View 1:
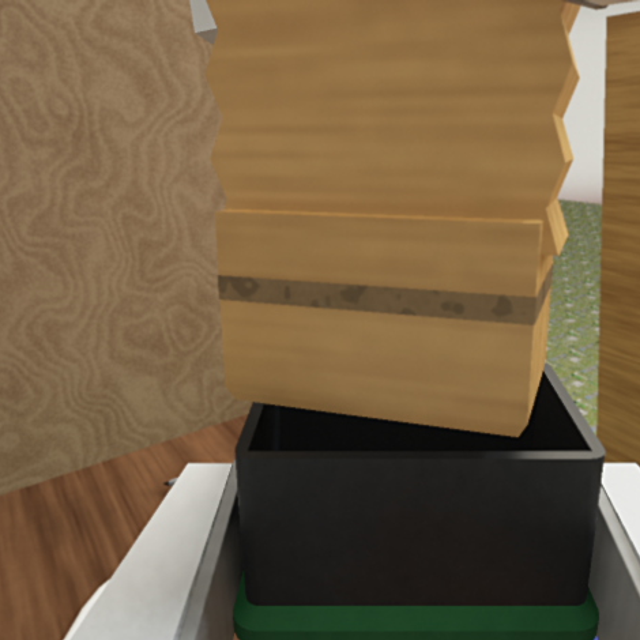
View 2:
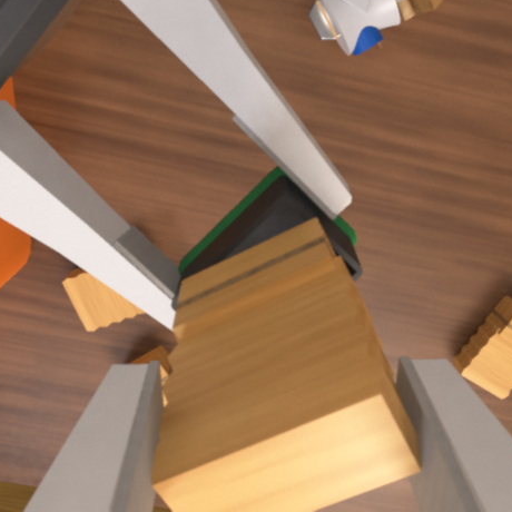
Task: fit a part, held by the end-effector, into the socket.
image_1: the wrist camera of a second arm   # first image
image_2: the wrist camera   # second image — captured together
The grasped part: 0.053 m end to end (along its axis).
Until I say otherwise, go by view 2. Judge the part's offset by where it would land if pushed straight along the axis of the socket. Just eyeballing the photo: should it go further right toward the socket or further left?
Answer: It should go further left.
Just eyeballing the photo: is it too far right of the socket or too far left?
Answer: It's too far right.
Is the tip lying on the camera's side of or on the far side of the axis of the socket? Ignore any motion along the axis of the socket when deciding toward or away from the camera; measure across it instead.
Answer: Camera's side
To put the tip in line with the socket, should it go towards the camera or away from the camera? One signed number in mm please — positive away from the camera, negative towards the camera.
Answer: 2.5
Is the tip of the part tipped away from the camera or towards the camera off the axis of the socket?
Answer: Towards
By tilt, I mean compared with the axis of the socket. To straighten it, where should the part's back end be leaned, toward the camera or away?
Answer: It should be leaned toward the camera.
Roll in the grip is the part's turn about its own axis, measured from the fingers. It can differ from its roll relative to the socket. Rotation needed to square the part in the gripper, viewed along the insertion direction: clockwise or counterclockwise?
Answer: Clockwise
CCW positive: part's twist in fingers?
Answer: +26.6°
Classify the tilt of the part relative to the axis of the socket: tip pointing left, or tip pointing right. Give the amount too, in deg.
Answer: Left, 2.9 deg
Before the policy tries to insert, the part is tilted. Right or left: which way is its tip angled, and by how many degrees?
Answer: Left, 2.9 degrees
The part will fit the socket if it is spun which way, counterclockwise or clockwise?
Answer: counterclockwise
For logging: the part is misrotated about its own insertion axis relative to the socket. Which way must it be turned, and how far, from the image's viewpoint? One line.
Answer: counterclockwise 18.6 degrees
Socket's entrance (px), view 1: (413, 402)
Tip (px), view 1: (393, 386)
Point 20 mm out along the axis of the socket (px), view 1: (417, 231)
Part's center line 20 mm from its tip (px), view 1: (395, 207)
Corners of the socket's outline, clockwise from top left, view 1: (277, 364), (539, 364), (592, 451), (247, 451)
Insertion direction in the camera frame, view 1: [0.00, 0.94, 0.33]
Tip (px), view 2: (268, 283)
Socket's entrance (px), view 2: (264, 288)
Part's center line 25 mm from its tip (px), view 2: (274, 351)
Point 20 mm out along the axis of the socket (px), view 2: (263, 335)
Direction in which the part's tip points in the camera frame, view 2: [-0.01, -0.41, 0.91]
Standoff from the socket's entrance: 2.5 mm
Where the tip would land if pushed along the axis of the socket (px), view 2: (268, 278)
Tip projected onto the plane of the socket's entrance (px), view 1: (393, 406)
